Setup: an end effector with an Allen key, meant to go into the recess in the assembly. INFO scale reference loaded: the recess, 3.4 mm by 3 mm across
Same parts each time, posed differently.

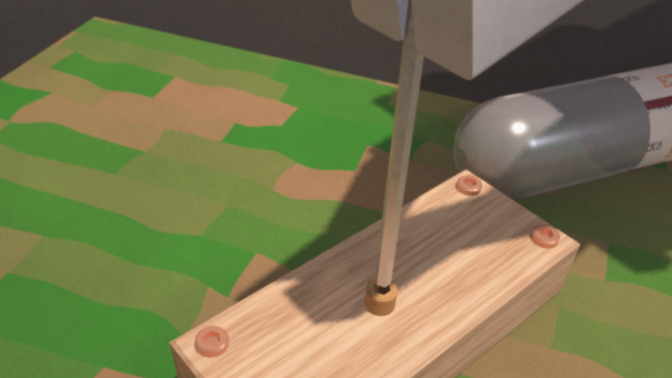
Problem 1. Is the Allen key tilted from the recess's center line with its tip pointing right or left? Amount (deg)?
0°
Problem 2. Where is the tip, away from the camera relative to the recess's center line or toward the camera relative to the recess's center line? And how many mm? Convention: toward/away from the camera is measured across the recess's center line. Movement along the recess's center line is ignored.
0 mm
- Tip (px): [382, 281]
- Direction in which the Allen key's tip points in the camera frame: [-0.04, 0.74, 0.67]

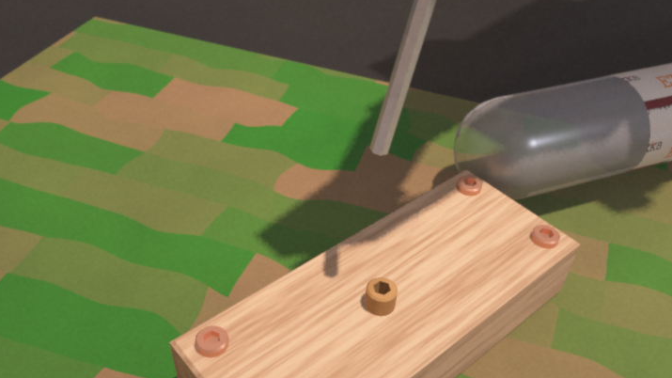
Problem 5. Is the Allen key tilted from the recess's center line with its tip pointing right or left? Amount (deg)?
Left, 10°
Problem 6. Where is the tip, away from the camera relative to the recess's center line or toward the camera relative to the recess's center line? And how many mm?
Away, 4 mm
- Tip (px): [378, 151]
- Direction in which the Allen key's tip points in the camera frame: [-0.24, 0.85, 0.47]

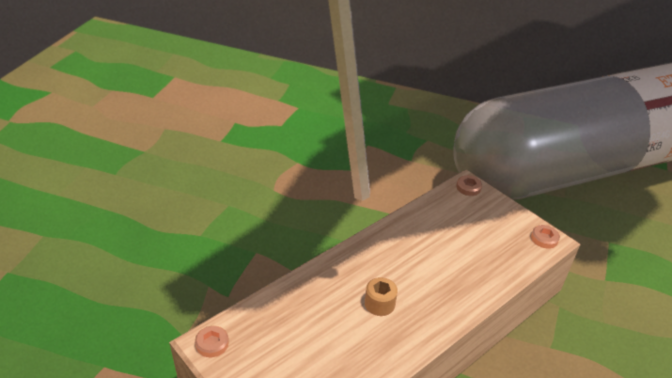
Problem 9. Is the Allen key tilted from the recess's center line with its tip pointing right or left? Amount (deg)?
Right, 8°
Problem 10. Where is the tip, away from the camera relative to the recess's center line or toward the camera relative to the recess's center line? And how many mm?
Away, 5 mm
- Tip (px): [362, 195]
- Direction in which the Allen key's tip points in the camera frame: [0.11, 0.69, 0.72]

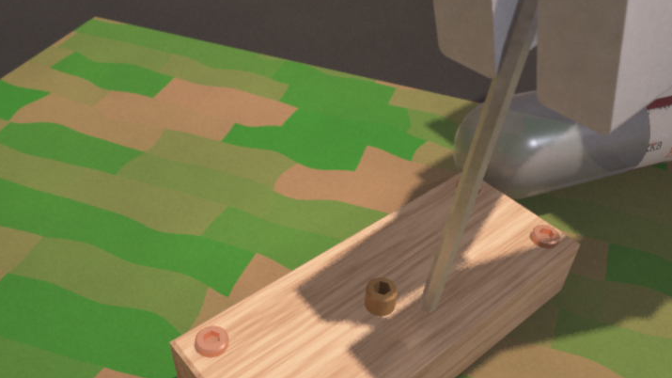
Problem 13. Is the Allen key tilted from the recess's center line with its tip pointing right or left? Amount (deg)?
Left, 4°
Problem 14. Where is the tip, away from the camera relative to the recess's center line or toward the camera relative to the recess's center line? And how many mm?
Toward, 5 mm
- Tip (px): [427, 306]
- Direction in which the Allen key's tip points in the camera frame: [-0.10, 0.69, 0.71]

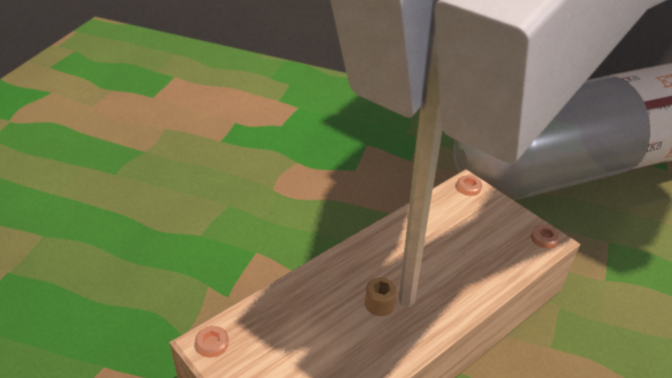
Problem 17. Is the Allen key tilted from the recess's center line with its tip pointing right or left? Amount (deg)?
Right, 1°
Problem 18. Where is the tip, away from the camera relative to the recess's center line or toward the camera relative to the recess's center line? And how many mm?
Toward, 2 mm
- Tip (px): [406, 301]
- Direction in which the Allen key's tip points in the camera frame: [0.02, 0.61, 0.79]
